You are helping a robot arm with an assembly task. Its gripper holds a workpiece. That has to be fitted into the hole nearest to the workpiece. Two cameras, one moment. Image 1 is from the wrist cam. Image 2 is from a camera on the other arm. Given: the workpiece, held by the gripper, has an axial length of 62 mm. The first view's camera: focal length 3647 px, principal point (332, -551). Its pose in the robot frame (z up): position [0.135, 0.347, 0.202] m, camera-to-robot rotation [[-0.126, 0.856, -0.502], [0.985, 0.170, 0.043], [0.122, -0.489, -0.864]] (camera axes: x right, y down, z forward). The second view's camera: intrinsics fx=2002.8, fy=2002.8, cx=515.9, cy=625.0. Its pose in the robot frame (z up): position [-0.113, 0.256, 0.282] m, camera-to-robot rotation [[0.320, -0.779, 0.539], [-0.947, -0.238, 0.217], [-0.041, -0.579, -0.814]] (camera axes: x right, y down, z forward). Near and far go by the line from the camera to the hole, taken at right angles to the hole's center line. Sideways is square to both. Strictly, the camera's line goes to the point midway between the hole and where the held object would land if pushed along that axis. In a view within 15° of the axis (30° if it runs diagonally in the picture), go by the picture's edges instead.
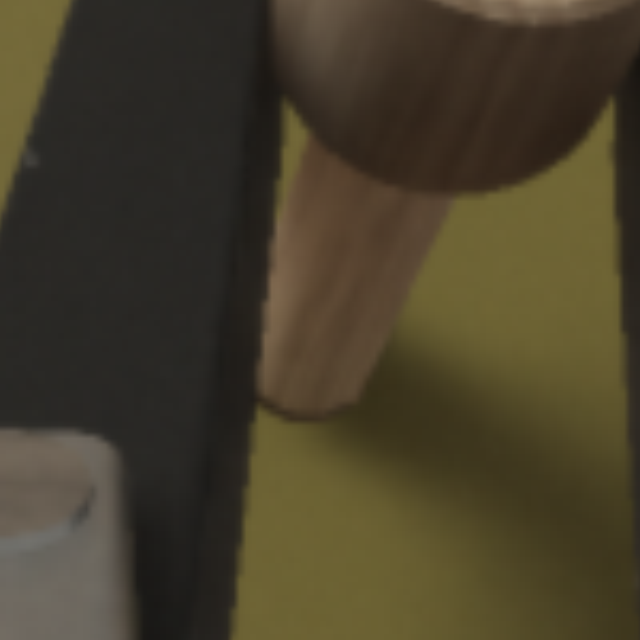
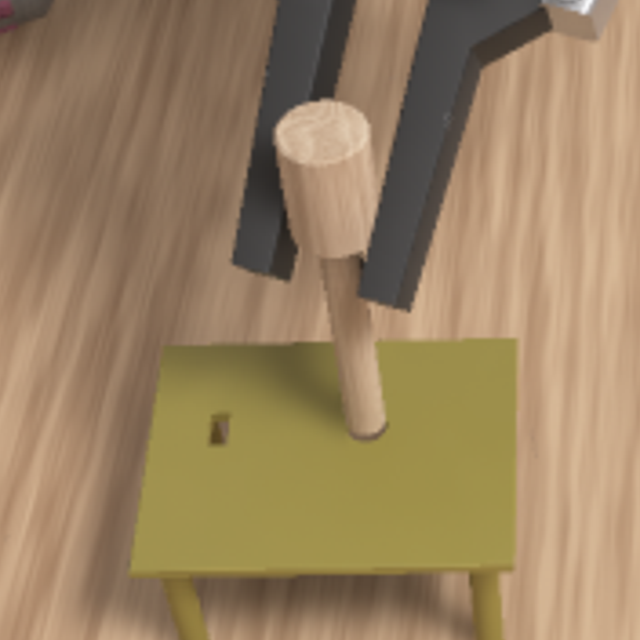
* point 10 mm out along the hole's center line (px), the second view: (360, 386)
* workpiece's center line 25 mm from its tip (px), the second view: (349, 314)

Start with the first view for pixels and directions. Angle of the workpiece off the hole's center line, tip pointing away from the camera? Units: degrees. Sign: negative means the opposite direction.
0.0
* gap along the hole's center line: 1.5 mm
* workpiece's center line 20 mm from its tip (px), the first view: (361, 215)
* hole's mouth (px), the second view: (366, 426)
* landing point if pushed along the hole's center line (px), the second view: (366, 426)
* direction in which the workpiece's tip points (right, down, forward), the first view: [-0.12, 0.49, 0.86]

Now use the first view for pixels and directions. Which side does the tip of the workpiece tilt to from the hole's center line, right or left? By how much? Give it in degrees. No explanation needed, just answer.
0.0°
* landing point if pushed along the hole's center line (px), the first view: (303, 353)
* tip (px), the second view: (365, 420)
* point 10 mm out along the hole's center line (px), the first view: (329, 291)
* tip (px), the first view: (307, 344)
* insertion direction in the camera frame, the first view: [-0.12, 0.49, 0.86]
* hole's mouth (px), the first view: (303, 352)
